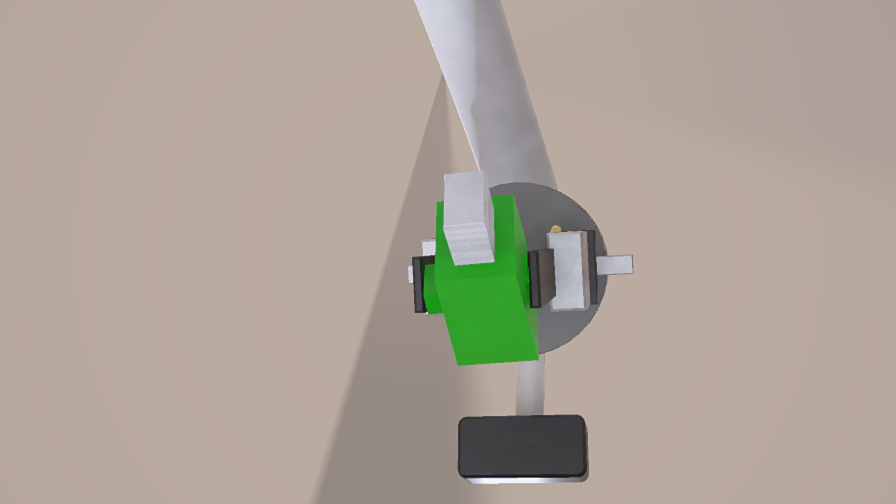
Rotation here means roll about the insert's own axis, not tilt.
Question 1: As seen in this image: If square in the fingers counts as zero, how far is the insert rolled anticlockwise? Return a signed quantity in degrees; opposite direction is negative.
2.4
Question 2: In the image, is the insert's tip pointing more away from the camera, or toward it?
toward
